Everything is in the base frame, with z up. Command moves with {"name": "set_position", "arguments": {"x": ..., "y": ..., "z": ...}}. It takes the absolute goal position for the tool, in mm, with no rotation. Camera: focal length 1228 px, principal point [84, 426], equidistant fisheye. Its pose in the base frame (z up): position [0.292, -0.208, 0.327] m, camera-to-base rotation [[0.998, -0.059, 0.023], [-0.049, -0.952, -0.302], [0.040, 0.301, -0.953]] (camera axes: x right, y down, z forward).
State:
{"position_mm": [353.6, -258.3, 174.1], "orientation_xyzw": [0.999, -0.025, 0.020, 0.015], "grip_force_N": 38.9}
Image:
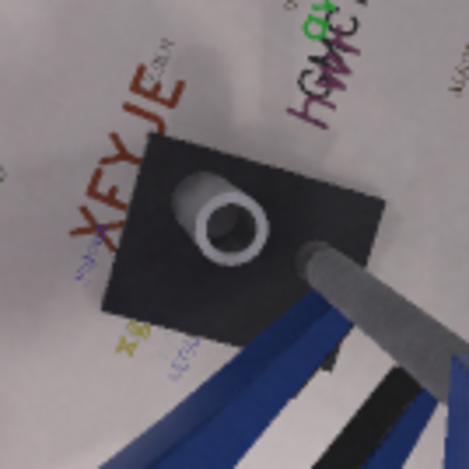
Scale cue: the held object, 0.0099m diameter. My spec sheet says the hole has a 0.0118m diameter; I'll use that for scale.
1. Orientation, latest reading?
[0.999, -0.025, 0.020, 0.015]
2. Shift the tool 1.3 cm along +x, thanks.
{"name": "set_position", "arguments": {"x": 366.6, "y": -258.3, "z": 174.1}}
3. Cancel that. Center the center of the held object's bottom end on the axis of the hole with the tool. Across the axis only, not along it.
{"name": "set_position", "arguments": {"x": 334.2, "y": -250.1, "z": 174.1}}
